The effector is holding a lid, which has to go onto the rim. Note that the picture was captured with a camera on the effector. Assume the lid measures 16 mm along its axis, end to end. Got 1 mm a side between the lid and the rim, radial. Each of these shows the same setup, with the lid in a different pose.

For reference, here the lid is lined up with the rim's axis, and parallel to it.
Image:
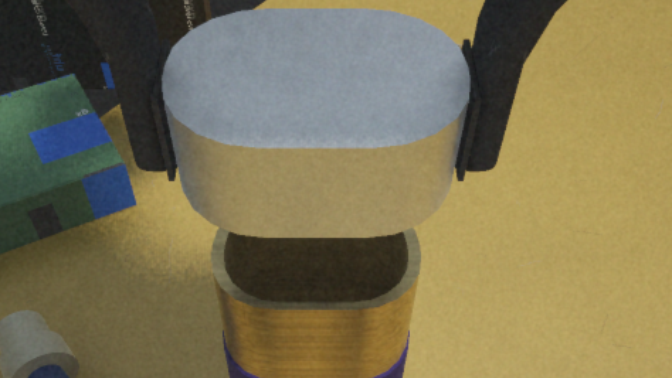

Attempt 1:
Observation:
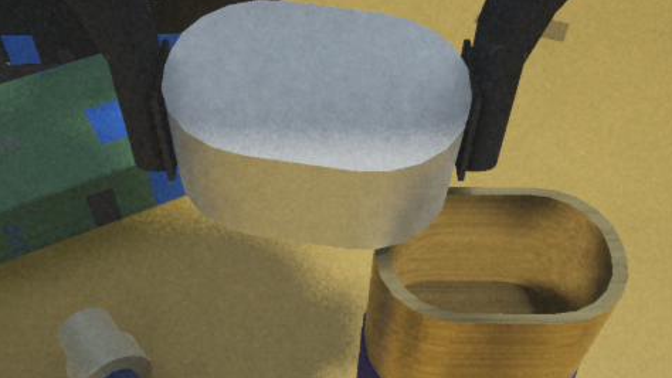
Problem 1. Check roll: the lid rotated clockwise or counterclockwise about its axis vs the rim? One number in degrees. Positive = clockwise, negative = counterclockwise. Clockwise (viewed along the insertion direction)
9
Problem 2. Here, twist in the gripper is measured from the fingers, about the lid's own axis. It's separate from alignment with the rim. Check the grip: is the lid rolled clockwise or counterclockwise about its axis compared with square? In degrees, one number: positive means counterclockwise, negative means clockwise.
-9
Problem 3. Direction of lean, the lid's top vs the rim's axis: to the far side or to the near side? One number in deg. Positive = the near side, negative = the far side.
4
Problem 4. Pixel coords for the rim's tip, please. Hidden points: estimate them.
(499, 250)

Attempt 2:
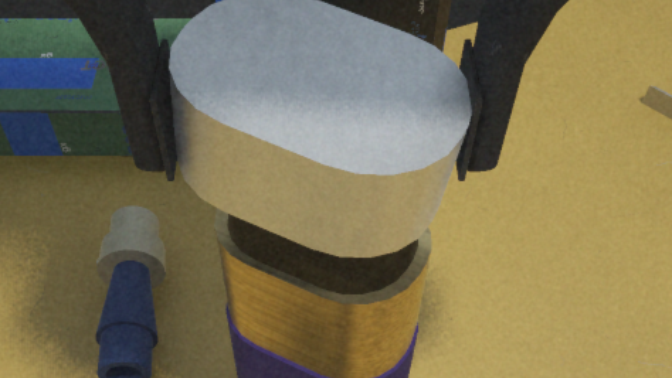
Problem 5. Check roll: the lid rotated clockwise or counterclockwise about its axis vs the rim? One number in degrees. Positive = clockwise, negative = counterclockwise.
-4
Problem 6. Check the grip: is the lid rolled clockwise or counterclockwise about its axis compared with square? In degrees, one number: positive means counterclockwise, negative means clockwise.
-25
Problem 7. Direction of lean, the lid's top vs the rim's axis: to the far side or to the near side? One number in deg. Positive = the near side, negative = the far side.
2
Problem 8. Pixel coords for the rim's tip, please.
(322, 228)

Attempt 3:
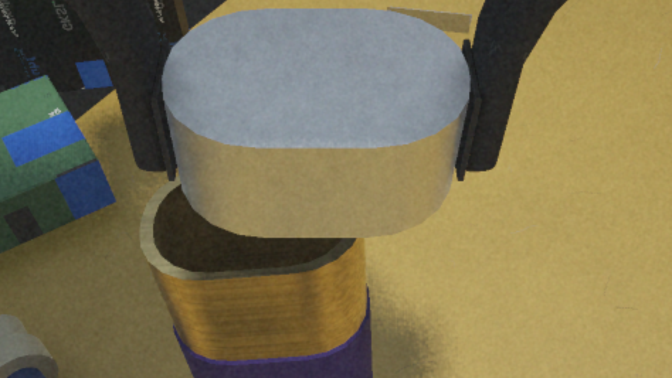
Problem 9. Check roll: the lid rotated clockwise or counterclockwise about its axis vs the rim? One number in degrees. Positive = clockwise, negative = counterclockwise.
2
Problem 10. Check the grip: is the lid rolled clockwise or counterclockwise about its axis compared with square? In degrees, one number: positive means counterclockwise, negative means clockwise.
0
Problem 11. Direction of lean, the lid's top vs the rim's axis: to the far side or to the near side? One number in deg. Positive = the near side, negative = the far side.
1
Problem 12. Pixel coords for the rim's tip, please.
(250, 216)

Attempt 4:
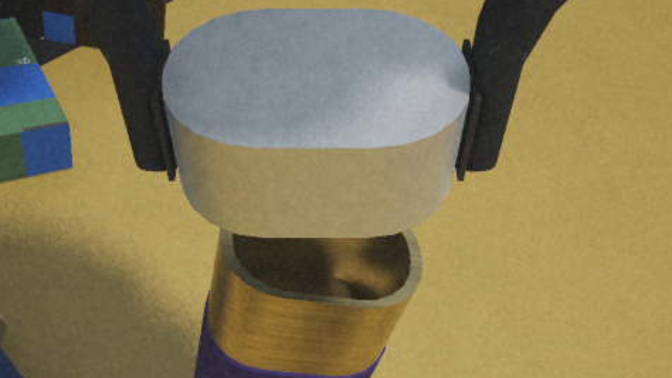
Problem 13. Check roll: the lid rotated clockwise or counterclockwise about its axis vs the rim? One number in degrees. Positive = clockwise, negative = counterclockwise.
1
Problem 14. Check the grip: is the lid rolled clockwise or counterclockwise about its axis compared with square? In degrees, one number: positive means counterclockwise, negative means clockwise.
0
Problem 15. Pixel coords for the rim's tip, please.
(323, 245)

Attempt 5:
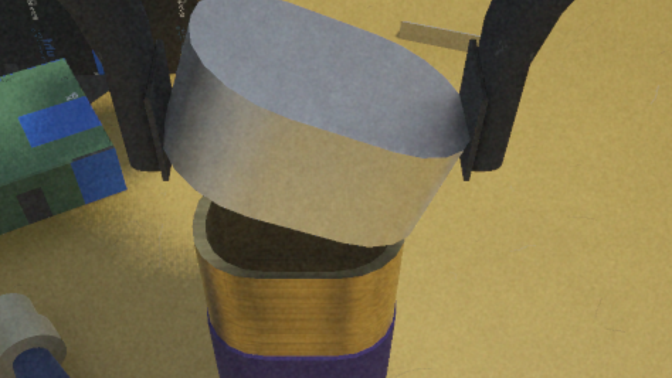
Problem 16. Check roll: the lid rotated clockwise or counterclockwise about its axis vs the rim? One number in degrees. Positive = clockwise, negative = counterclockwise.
0
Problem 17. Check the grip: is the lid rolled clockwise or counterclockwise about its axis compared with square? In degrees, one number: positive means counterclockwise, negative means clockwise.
1
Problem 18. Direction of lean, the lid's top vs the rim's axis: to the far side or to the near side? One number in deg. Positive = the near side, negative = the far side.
-6
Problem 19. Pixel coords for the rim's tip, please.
(299, 220)

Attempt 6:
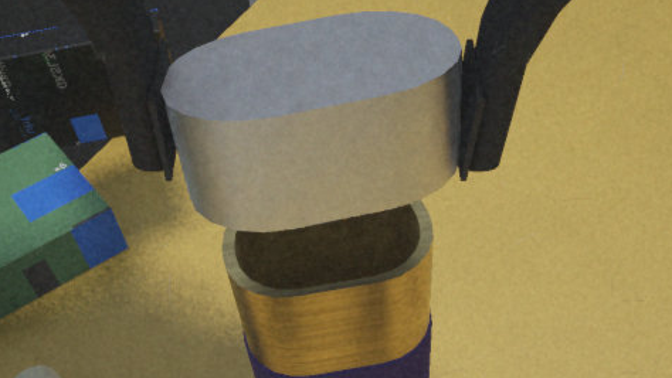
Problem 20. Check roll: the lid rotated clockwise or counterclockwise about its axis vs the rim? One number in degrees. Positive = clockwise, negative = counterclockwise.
-4
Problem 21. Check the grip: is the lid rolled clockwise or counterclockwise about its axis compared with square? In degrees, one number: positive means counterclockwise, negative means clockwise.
11
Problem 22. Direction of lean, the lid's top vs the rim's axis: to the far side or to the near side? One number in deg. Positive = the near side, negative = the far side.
-10
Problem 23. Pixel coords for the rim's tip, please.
(326, 234)

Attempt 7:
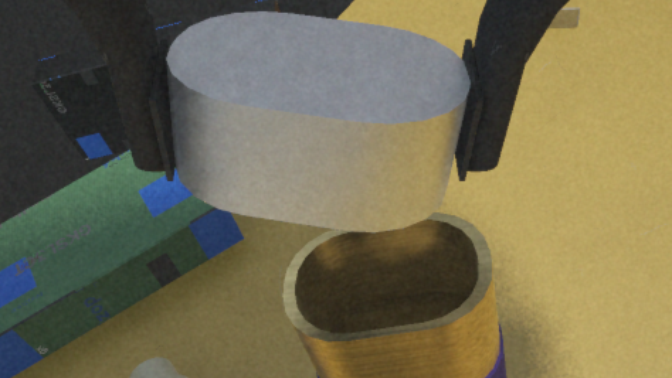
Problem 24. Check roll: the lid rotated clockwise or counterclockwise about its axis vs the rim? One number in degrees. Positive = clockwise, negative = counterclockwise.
8
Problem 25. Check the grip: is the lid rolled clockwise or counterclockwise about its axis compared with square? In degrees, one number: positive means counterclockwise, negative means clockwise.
-9
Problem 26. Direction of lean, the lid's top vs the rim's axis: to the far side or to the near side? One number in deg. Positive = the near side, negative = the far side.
-7
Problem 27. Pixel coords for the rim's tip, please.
(384, 274)
